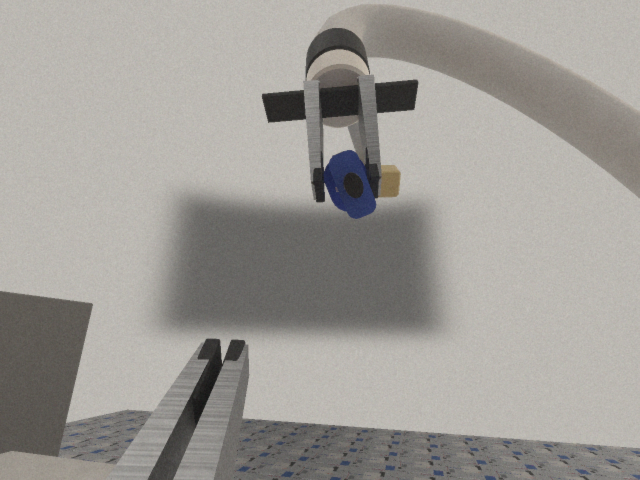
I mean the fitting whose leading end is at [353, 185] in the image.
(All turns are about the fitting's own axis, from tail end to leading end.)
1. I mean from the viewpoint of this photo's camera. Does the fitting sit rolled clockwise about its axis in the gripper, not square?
no

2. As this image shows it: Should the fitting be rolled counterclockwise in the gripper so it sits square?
no
